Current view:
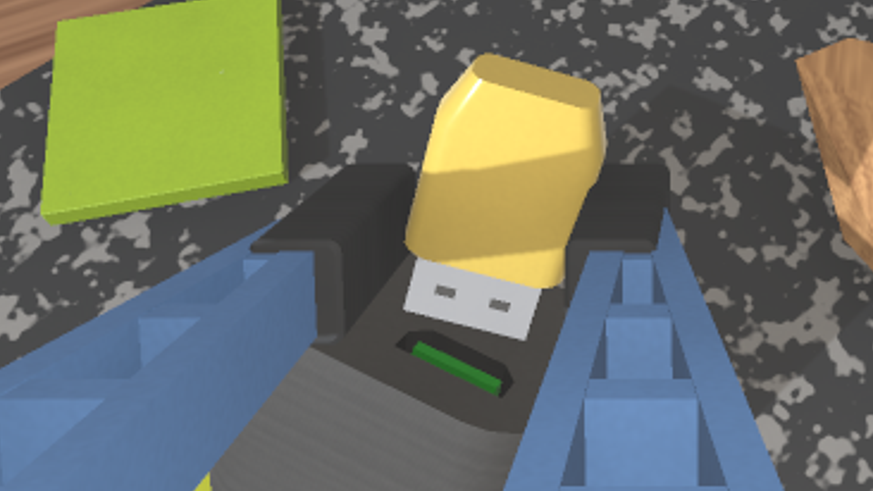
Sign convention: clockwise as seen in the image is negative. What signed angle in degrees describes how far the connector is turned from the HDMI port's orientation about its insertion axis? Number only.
20
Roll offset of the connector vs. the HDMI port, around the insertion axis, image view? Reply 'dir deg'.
ccw 20
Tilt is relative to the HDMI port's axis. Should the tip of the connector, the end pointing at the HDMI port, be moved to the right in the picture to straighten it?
Yes
